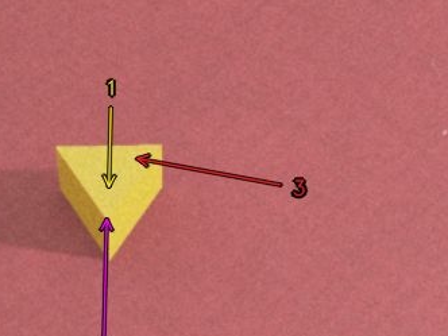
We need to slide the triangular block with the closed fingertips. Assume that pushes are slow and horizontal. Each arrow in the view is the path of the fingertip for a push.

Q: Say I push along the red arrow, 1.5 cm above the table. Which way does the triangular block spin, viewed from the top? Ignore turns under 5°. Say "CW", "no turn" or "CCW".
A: CCW
